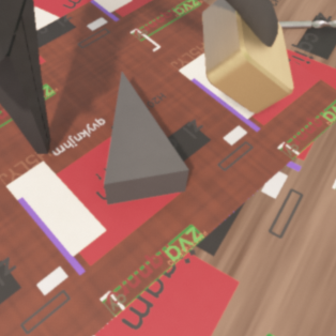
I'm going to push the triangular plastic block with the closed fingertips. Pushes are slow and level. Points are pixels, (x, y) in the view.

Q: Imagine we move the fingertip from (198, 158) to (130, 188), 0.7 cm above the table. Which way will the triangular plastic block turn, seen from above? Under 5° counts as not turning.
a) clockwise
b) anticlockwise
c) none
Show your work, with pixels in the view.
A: In the view, it goes mostly left.
The center of mass is at (137, 149). Projected to the push's height, it's at (137, 155).
The push's line passes below the center of mass.
Pushing left, below the center of mass, turns it clockwise.
Answer: a
